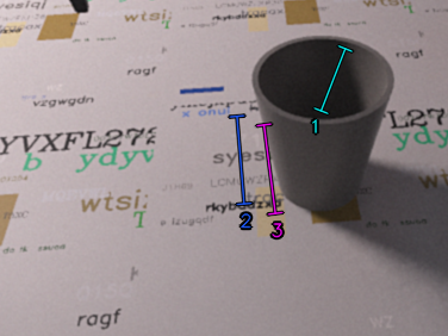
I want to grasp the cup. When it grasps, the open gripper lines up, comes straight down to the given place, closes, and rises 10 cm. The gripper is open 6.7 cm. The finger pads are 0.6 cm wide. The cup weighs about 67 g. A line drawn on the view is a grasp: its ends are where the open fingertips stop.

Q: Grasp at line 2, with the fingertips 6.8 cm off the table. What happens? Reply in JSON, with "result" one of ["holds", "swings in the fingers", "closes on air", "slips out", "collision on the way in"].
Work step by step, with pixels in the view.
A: Open fingertips: (237, 116) and (244, 203)
Way in: clear.
Between the pads: nothing. They close 0.8 cm to the side of it.
Answer: {"result": "closes on air"}
